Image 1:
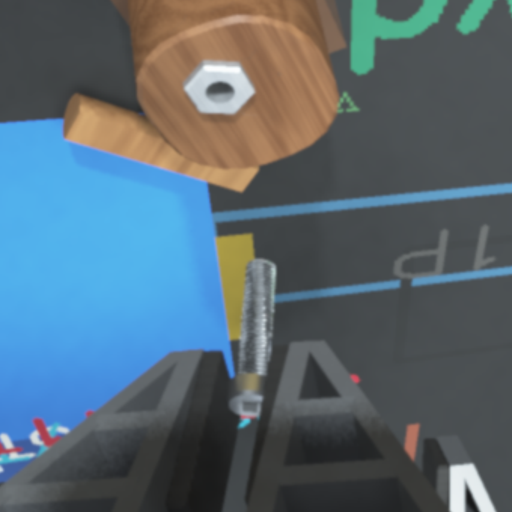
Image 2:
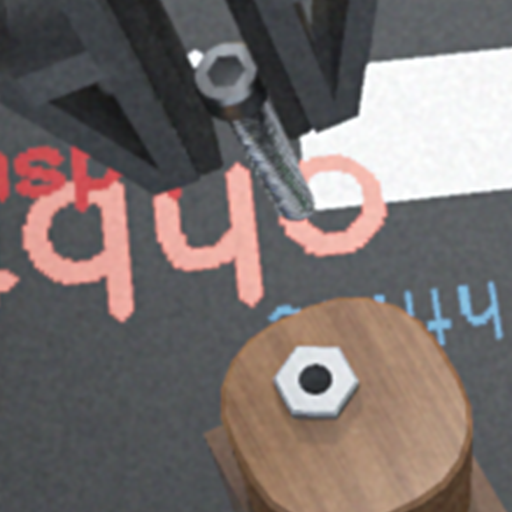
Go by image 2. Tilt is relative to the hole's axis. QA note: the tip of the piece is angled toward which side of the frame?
Right
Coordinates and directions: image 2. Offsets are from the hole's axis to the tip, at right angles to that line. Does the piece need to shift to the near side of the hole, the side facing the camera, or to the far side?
near
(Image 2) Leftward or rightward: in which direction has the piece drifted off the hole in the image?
Rightward
